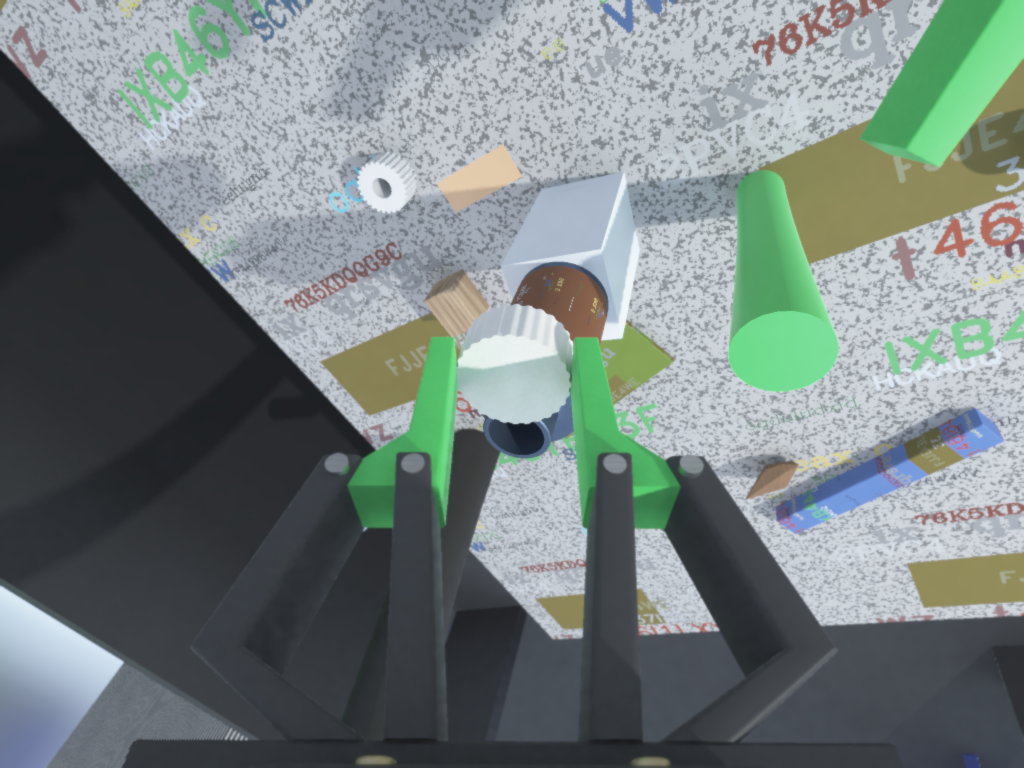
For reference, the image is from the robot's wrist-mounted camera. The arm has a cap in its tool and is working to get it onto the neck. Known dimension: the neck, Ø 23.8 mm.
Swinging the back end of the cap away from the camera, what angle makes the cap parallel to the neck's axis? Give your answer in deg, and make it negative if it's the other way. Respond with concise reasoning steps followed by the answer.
Leading end at [519, 350]
10 mm back along its center line: [514, 373]
If it were straight, that would be at [509, 373]
The difference has a component of 1.0 px towards the camera
At about 2.83 px/mm, that's 1.0 / 2.83 = 0.4 mm
Its back end leans asin(0.4 / 10) = 2° that way, so its leading end points away from the camera
Answer: +2

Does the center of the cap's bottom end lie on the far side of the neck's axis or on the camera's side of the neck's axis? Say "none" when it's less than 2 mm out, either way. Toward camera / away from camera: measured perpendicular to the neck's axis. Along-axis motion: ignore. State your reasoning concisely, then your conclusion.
Leading end at [519, 350], neck at [516, 435]
Gap along the axis ≈ 10.8 mm
Pushed straight on, it lands at [528, 327]
Its miss has a component of 104.1 px towards the camera
Scale that way ≈ 2.33 px/mm
Offset = 104.1 / 2.33 = 44.7 mm
Answer: camera's side

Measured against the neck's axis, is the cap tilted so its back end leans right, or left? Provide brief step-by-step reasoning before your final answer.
Leading end at [519, 350]
10 mm back along its center line: [514, 373]
If it were straight, that would be at [509, 373]
The difference has a component of 4.3 px right
At about 3.83 px/mm, that's 4.3 / 3.83 = 1.1 mm
Its back end leans asin(1.1 / 10) = 6° that way, so its leading end points left
Answer: right

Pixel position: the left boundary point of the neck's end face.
[484, 423]

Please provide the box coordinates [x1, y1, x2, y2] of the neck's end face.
[483, 410, 548, 458]

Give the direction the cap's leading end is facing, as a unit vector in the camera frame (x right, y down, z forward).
[0.13, -0.65, 0.75]
